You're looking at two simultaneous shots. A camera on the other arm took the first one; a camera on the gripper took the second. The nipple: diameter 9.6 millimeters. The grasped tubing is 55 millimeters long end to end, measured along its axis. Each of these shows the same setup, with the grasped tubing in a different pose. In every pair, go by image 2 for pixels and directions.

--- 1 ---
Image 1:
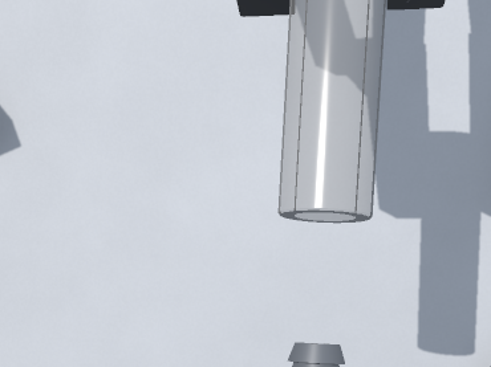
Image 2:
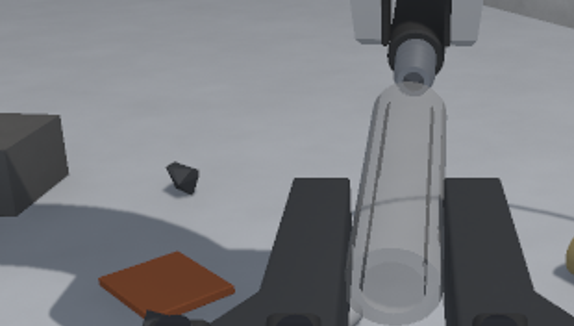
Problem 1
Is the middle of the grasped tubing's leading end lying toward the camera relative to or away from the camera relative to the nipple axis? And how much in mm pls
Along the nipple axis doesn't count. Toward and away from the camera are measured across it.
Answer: Toward, 3 mm

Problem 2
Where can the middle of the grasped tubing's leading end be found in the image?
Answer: (409, 114)

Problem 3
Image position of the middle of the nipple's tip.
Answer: (413, 81)

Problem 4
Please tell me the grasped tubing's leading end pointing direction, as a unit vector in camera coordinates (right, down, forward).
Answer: [0.06, -0.56, 0.82]

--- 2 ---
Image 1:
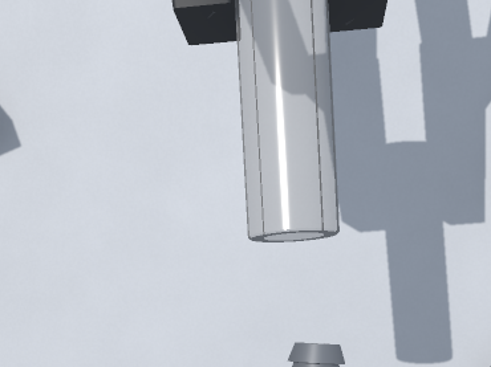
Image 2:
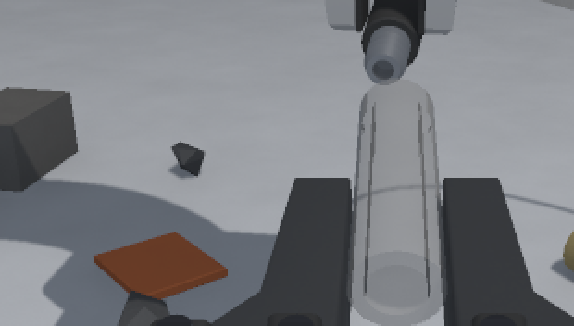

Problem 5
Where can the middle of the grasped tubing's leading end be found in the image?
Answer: (396, 111)

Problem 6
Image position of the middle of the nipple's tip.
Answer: (383, 70)

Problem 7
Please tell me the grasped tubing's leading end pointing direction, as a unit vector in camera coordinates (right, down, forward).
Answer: [0.00, -0.58, 0.81]
